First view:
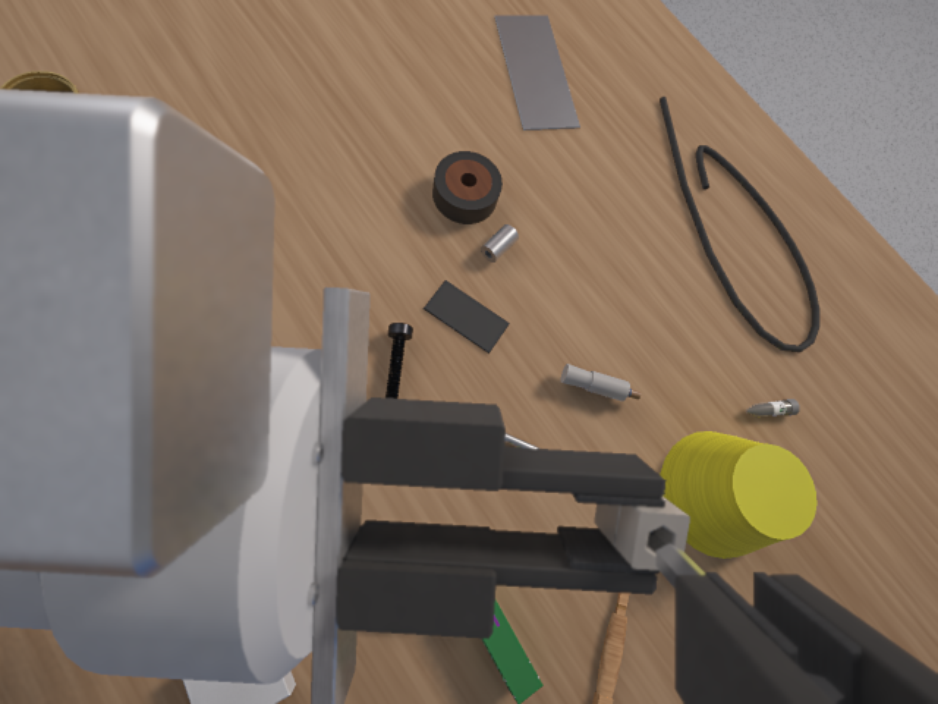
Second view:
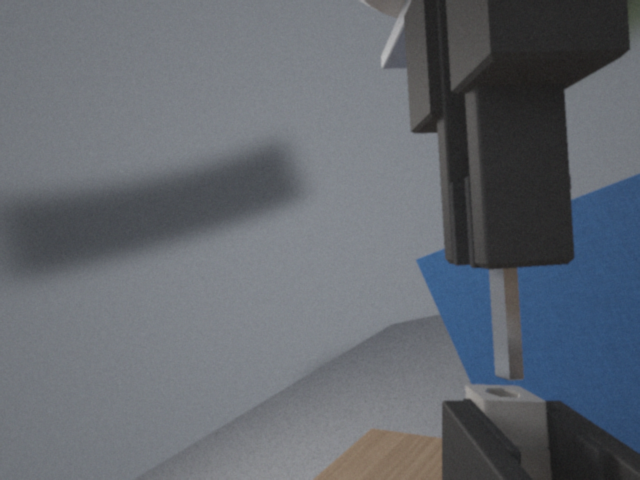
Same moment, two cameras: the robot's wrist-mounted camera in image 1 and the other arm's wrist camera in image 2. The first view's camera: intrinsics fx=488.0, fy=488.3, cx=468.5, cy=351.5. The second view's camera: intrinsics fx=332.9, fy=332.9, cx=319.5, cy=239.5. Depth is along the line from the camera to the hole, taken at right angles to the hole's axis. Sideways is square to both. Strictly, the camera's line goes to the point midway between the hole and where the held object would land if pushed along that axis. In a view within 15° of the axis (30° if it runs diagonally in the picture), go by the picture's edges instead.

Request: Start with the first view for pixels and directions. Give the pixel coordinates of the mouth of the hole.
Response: (660, 541)
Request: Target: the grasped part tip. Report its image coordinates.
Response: (668, 557)
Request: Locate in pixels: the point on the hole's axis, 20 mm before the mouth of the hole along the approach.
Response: (713, 590)
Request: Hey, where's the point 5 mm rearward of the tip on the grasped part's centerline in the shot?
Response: (677, 567)
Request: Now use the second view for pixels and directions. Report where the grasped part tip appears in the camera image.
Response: (509, 375)
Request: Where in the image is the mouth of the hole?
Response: (502, 392)
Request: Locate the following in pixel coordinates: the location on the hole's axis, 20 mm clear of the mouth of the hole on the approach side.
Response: (497, 309)
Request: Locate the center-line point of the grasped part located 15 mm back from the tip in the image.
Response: (505, 315)
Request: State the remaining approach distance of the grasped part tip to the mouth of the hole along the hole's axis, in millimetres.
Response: 4.0 mm
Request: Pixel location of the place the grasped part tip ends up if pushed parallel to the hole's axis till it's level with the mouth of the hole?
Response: (510, 392)
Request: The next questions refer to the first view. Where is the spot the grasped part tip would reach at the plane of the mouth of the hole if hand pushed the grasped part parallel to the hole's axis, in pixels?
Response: (659, 549)
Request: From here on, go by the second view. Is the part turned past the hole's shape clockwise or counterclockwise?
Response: counterclockwise
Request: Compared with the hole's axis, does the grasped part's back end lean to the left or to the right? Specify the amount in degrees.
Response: 0°
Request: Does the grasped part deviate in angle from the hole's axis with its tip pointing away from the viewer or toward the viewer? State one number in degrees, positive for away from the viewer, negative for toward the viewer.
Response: 9
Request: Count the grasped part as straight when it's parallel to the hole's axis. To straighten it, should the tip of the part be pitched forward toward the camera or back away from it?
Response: The tip should be pitched forward toward the camera.
